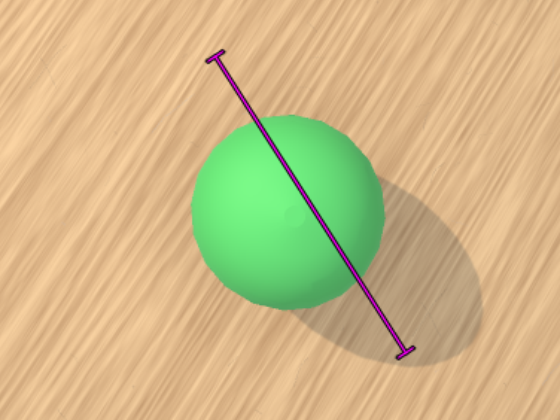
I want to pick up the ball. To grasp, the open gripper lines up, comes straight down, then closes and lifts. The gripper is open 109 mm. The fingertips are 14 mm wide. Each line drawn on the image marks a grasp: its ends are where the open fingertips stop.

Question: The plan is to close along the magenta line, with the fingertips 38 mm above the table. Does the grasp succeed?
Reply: Yes
